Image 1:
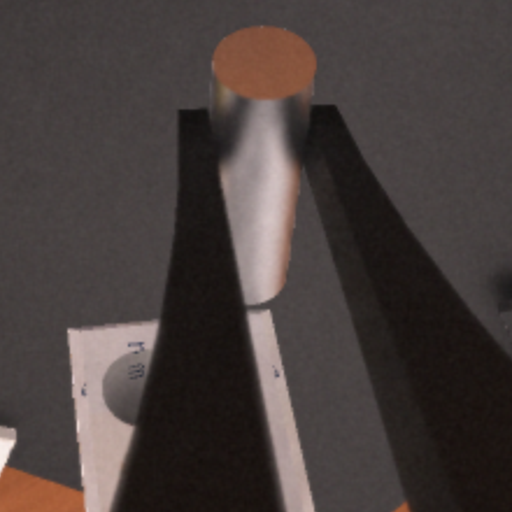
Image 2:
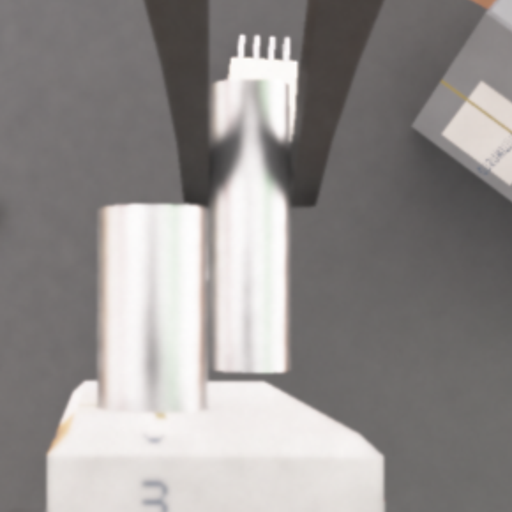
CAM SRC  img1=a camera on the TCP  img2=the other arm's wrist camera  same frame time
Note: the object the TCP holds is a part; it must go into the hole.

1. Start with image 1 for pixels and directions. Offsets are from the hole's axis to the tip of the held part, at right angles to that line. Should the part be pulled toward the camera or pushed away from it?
pulled
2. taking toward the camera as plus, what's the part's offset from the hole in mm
-19.4 mm
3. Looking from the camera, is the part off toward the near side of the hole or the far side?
Far side
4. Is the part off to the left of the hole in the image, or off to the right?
It's off to the right.
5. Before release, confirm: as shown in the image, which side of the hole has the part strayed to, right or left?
Right
